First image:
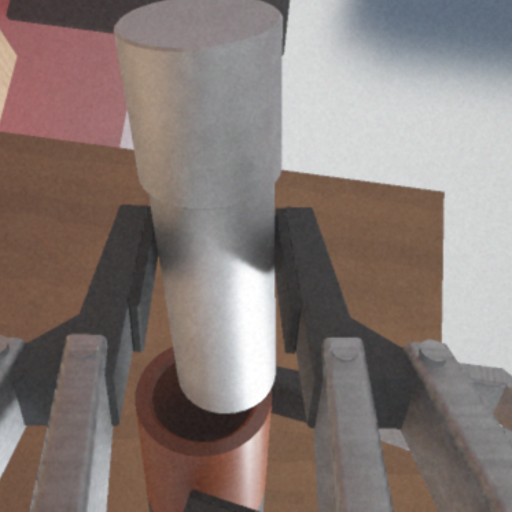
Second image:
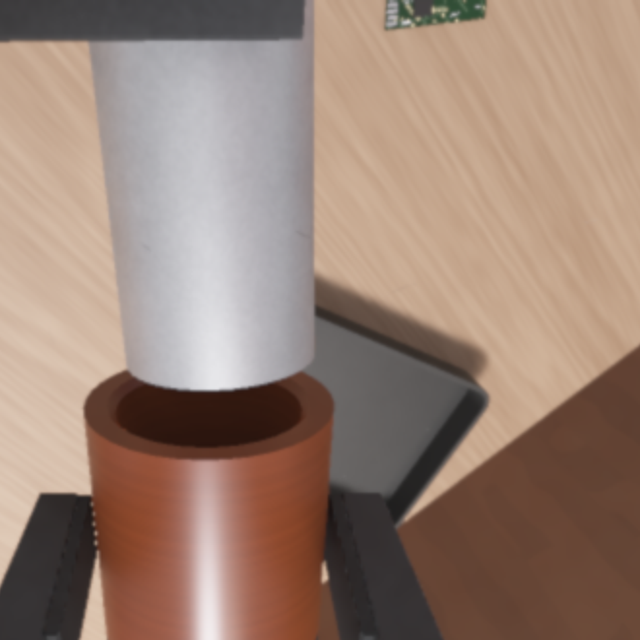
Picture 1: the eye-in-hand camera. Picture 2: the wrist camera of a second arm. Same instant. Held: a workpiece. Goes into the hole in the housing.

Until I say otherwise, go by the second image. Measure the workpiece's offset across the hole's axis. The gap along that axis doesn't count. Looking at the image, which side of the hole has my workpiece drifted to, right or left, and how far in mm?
Right, 2 mm
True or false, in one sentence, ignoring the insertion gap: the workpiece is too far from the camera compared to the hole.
False, it is not too far from the camera.
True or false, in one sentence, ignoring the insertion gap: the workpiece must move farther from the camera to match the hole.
True, it must move farther from the camera.
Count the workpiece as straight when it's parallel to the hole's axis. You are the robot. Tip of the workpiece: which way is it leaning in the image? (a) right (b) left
a
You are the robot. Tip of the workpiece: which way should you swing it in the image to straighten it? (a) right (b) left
b
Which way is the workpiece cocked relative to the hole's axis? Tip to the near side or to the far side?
near side
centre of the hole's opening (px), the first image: (203, 391)
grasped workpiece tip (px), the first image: (226, 369)
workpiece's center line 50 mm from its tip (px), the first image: (215, 236)
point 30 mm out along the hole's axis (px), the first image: (201, 320)
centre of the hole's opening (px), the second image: (208, 400)
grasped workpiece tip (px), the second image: (220, 355)
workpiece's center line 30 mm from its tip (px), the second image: (207, 140)
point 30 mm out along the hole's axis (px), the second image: (205, 212)
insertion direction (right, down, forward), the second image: [0.01, 0.87, 0.49]
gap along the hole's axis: 10 mm
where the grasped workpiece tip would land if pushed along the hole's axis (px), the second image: (220, 417)
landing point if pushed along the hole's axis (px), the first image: (226, 392)
